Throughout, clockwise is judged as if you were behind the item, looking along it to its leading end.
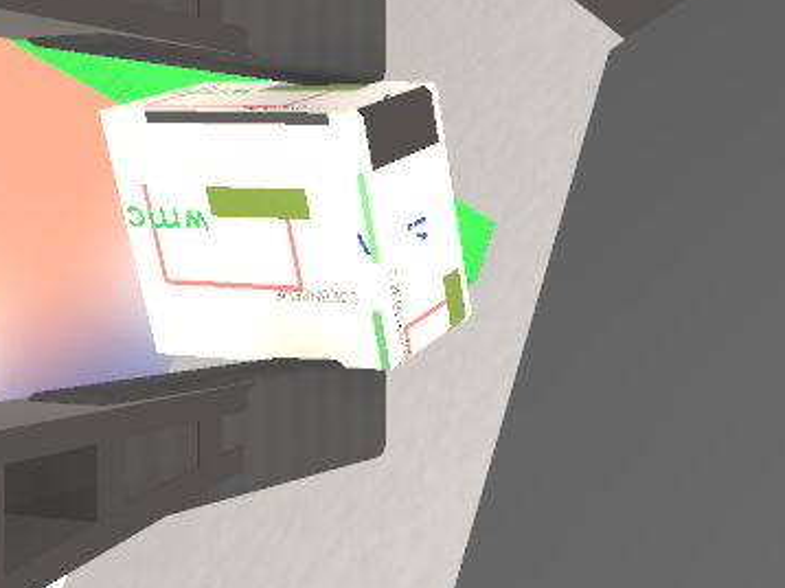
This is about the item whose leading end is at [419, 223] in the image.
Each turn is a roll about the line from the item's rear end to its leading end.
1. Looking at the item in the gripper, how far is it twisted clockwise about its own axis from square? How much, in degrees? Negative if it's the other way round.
+18
